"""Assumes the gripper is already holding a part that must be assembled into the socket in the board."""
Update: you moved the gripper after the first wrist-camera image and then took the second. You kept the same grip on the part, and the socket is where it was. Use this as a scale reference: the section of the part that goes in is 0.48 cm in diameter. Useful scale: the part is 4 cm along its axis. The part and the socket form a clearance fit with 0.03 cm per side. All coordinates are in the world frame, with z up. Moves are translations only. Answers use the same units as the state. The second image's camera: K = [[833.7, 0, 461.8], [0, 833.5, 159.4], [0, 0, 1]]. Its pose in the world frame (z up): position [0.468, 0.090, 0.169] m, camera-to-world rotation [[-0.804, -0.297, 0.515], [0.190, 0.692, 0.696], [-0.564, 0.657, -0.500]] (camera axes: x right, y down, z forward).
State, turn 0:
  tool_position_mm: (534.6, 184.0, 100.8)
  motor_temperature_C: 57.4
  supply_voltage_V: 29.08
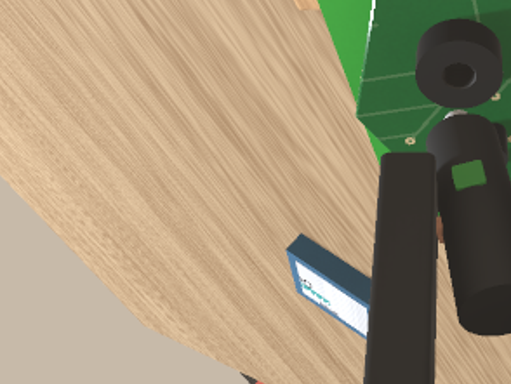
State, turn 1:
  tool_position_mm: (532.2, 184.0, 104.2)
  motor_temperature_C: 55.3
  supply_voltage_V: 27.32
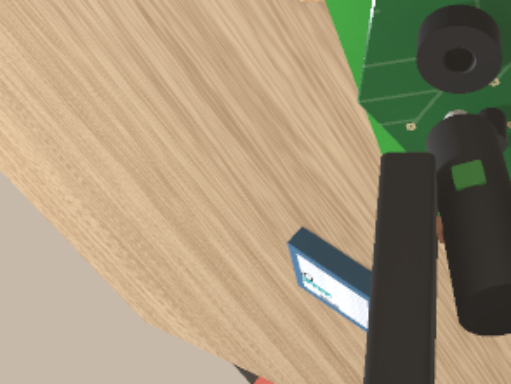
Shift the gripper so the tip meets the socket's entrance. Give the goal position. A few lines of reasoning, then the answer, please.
Now at (532.2, 184.0, 104.2)
Move by (4.5, -5.0, -8.7)
x: 532.2 + 4.5 = 536.7
y: 184.0 - 5.0 = 179.0
z: 104.2 - 8.7 = 95.5
Final answer: (536.7, 179.0, 95.5)
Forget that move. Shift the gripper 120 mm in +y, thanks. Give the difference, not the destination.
(0.0, 120.0, 0.0)
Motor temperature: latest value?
55.3 C
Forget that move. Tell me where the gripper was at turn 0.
(534.6, 184.0, 100.8)
